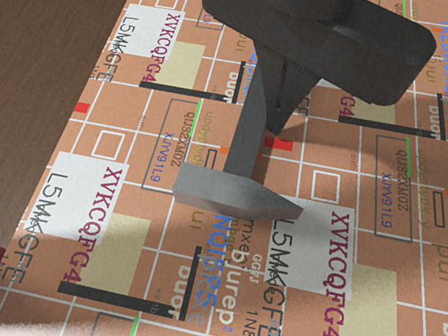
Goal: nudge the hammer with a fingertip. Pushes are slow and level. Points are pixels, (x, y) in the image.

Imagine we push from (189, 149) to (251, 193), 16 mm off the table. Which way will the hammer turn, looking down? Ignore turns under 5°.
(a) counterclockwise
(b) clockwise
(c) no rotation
b
